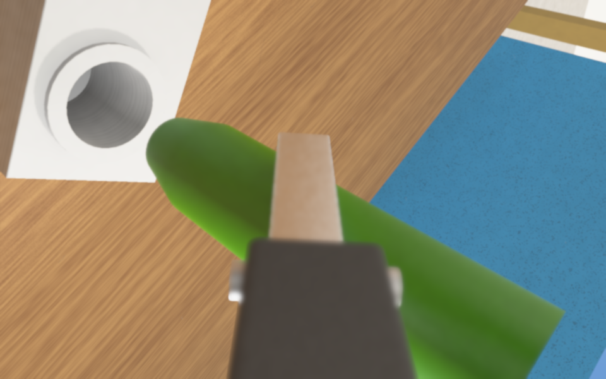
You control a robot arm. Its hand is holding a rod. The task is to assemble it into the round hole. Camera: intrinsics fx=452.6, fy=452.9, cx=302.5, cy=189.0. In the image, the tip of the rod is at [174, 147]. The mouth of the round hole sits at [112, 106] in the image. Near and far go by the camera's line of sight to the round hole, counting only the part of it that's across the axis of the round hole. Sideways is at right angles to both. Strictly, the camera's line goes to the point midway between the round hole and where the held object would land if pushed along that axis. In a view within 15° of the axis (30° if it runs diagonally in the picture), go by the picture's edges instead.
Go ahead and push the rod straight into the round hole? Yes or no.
Yes. It's lined up and straight, so push it straight in.
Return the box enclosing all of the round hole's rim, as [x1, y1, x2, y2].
[66, 61, 152, 148]
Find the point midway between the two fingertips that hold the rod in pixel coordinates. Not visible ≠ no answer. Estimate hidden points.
[297, 210]
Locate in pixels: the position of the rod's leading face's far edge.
[193, 159]
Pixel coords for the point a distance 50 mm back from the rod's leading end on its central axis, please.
[286, 221]
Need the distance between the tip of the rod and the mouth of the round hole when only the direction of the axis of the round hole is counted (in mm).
36.5 mm
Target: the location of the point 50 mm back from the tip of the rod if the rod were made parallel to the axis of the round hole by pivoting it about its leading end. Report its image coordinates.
[287, 221]
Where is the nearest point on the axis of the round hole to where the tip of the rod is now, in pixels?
[172, 145]
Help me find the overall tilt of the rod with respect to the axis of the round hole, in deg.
0.5°
